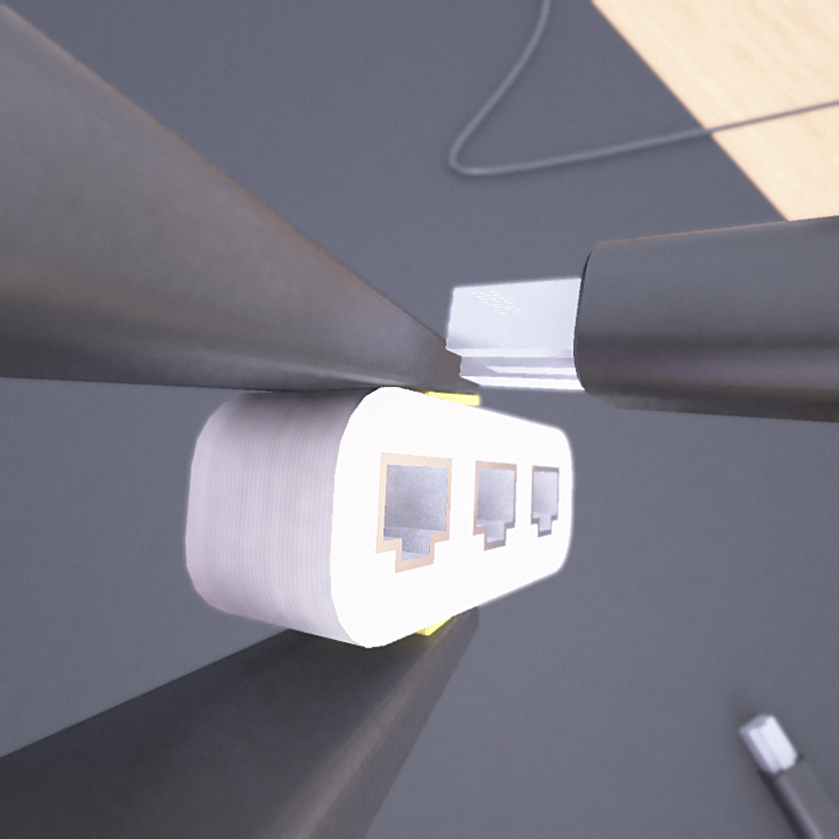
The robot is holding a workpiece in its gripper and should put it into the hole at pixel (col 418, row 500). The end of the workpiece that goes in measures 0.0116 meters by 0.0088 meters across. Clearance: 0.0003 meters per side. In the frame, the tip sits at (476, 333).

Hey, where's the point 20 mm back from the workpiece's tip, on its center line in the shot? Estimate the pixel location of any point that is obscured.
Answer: (660, 329)
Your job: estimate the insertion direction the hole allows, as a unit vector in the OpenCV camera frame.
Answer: [-0.86, 0.01, 0.51]
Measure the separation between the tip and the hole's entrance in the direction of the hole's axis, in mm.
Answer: 2.6
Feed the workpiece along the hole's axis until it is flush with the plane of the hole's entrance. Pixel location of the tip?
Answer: (456, 334)
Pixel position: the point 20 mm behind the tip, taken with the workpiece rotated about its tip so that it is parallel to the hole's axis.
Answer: (666, 315)
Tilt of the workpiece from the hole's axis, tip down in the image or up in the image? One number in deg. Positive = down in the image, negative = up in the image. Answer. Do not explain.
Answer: -5
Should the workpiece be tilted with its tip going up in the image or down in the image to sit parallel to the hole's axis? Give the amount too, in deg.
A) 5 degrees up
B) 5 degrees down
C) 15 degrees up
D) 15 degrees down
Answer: B
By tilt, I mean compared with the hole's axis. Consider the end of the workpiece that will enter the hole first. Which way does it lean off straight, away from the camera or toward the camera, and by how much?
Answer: Away from the camera, 7°
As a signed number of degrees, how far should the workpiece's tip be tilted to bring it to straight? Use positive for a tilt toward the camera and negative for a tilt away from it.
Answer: +7°
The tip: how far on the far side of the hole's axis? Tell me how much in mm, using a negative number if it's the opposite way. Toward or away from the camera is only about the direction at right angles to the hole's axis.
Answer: +9.0
